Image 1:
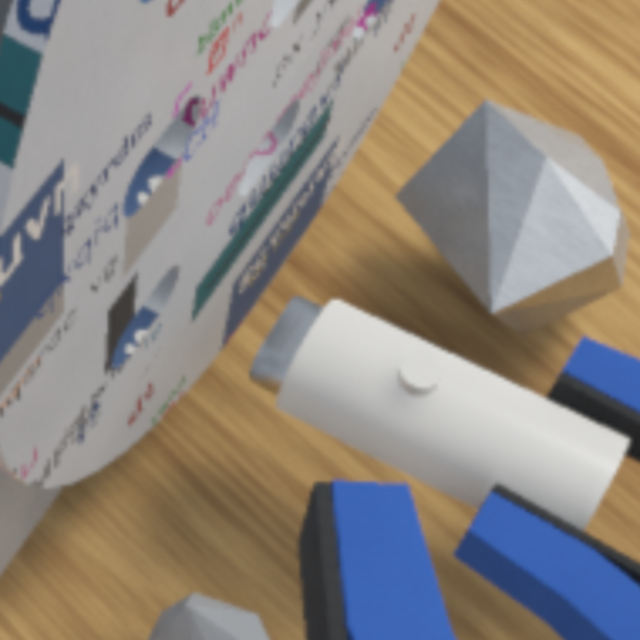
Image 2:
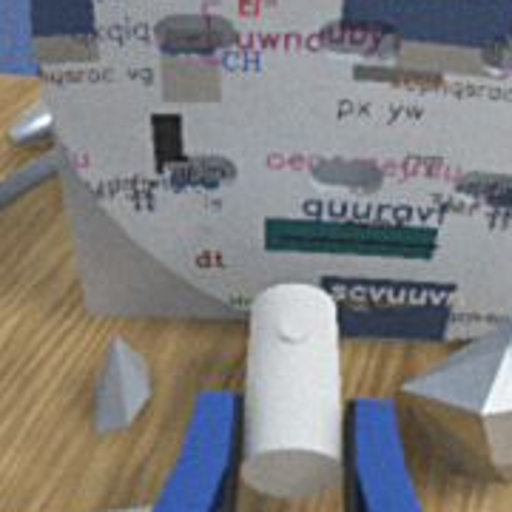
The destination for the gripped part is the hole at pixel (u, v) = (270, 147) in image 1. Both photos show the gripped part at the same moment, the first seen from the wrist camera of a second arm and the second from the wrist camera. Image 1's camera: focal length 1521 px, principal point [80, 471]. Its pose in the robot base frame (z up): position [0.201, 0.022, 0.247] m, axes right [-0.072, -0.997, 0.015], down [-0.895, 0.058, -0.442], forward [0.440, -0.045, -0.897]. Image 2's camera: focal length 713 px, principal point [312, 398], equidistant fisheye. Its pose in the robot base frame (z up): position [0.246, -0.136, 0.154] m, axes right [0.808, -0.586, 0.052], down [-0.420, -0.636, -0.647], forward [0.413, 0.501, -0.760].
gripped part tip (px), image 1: [272, 337]
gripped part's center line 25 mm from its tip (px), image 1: [409, 404]
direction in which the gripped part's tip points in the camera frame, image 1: [-0.86, -0.46, 0.25]
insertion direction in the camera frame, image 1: [-0.84, -0.49, 0.23]
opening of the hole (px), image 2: [346, 178]
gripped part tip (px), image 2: [293, 294]
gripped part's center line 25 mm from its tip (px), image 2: [293, 362]
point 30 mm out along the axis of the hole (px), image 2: [350, 251]
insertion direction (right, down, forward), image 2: [0.01, -0.76, 0.65]
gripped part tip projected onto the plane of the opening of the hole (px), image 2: [295, 267]
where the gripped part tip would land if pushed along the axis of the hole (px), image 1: [213, 305]
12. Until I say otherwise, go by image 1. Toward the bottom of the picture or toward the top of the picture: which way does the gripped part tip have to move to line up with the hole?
up
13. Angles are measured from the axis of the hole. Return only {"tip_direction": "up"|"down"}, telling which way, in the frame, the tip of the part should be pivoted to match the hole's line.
{"tip_direction": "up"}
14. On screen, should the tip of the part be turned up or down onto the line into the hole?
up
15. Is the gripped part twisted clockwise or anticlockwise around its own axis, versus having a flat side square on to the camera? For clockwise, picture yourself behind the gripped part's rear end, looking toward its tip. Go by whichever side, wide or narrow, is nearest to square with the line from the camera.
clockwise
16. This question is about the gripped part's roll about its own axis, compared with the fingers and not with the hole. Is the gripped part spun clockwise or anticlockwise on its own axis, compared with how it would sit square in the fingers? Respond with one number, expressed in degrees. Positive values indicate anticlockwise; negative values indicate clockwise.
0
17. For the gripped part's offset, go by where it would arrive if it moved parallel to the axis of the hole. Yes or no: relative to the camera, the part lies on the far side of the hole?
Yes
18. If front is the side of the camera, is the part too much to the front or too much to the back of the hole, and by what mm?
Too much to the back, 18 mm.
